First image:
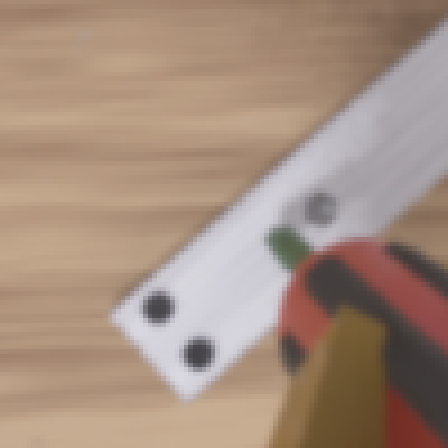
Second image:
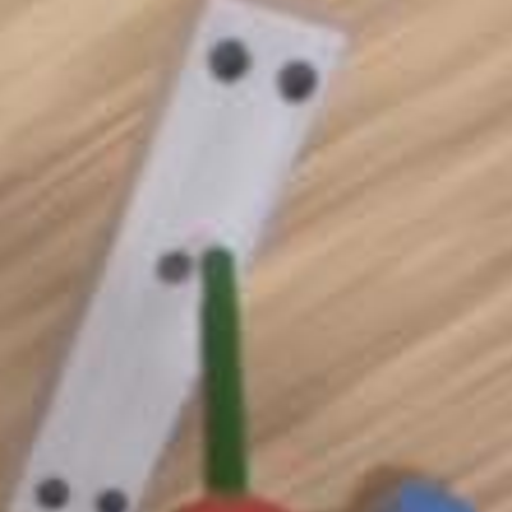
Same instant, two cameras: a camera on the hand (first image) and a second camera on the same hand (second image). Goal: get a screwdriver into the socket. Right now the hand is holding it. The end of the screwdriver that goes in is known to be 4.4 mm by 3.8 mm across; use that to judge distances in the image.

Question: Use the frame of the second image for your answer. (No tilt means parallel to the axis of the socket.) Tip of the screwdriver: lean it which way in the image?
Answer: Left

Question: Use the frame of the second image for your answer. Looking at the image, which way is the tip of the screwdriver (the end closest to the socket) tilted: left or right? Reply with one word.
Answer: right

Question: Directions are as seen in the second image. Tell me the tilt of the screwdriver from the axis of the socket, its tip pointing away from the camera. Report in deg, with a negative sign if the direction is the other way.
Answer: 9

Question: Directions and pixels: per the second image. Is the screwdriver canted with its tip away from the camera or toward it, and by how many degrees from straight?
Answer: Tip away from the camera, 9°

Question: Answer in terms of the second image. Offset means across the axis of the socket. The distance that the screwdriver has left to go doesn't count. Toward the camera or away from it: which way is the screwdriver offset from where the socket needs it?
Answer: Toward

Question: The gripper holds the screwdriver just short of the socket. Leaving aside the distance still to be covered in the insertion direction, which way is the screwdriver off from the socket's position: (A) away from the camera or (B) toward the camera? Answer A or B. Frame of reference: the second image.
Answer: B

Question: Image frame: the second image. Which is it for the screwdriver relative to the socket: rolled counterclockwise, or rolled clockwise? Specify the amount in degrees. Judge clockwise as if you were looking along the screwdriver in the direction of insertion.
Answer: Can't tell exactly from this view: somewhere between 10 degrees counterclockwise and 42 degrees counterclockwise. A closer look or another angle would help.

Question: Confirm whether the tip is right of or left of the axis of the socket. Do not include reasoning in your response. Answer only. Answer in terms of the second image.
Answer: Right

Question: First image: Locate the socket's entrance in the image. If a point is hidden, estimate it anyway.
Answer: (321, 209)

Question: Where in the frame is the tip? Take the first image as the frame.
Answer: (280, 239)

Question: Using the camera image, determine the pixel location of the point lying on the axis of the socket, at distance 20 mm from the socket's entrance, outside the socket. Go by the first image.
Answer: (327, 200)

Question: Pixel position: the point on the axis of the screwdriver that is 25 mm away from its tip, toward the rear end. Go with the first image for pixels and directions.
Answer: (312, 271)

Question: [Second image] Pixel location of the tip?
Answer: (216, 261)

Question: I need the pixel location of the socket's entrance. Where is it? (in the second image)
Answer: (174, 269)

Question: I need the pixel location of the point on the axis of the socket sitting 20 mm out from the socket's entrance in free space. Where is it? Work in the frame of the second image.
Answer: (212, 380)

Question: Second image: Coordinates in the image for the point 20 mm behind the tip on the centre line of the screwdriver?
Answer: (221, 361)

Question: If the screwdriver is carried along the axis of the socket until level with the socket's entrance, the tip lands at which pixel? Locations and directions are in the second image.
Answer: (200, 216)

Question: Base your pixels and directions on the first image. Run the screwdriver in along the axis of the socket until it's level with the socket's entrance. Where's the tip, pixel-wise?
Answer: (279, 242)
